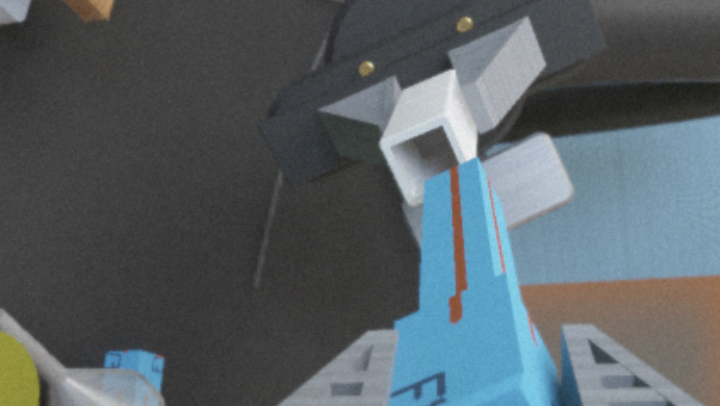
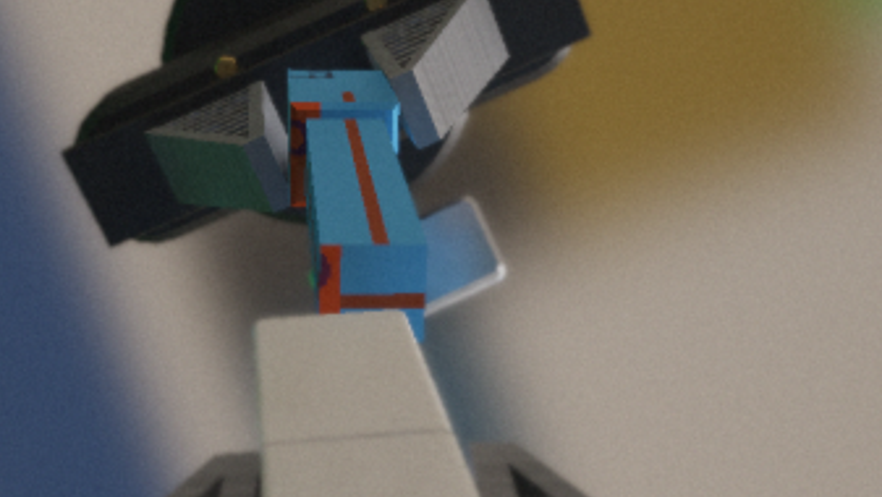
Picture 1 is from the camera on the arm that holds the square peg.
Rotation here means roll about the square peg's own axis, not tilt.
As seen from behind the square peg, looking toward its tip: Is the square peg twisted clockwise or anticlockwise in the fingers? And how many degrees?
anticlockwise, 24°
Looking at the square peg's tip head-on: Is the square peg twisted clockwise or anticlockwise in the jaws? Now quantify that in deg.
clockwise, 24°
